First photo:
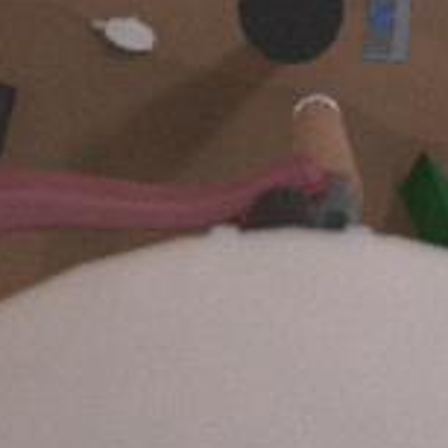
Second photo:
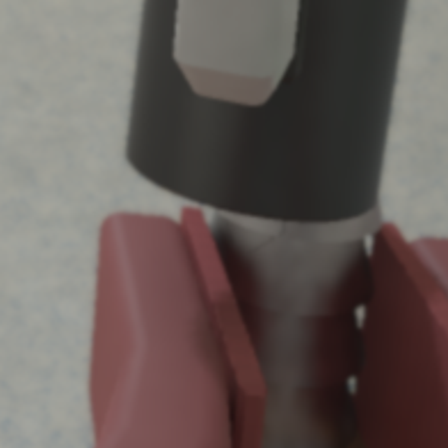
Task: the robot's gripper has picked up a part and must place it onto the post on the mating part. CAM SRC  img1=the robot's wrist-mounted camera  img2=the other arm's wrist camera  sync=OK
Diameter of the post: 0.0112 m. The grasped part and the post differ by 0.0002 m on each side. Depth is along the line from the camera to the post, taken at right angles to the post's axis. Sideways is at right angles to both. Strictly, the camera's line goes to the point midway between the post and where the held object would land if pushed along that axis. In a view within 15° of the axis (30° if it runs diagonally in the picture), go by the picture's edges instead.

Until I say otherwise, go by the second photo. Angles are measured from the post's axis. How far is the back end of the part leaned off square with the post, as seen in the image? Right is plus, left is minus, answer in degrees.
2°
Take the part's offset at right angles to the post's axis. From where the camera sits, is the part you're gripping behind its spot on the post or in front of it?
In front
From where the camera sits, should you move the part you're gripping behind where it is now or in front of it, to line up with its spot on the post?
Behind
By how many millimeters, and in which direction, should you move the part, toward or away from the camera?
10.0 mm away from the camera
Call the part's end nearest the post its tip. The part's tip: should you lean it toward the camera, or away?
away
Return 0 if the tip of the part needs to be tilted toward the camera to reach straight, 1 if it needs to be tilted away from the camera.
1
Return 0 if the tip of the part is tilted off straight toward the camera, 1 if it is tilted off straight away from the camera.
0
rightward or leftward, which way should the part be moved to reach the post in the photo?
rightward
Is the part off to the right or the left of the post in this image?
The left
